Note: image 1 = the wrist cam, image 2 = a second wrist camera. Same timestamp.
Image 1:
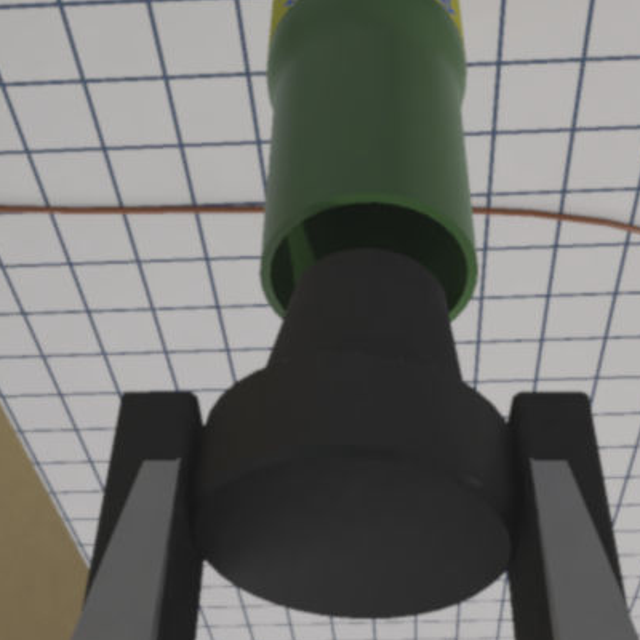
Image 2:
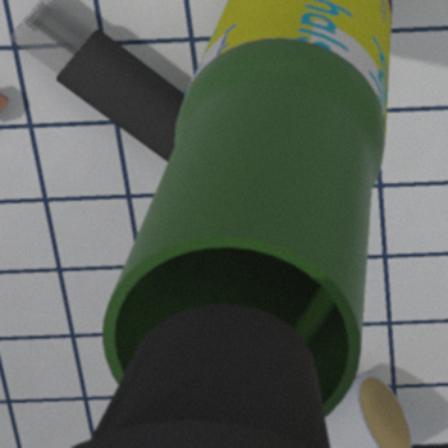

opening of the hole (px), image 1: (368, 278)
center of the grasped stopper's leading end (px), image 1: (369, 305)
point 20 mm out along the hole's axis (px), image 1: (370, 381)
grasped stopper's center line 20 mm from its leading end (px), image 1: (361, 412)
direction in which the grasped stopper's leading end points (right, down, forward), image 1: [0.06, -0.79, 0.61]
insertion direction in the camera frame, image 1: [0.00, -0.79, 0.61]
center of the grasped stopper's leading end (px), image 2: (224, 379)
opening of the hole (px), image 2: (231, 345)
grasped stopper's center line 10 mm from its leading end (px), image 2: (214, 444)
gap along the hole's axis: 5.7 mm
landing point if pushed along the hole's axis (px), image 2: (231, 346)
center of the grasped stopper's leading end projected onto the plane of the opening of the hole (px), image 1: (369, 277)
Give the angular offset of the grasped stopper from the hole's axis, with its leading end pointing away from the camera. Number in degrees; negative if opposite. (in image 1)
0
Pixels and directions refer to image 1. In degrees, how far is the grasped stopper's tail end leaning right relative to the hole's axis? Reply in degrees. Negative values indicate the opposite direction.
-4
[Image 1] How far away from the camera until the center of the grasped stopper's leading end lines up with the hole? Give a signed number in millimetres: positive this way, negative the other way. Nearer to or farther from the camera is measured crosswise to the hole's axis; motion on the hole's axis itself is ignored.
0.2
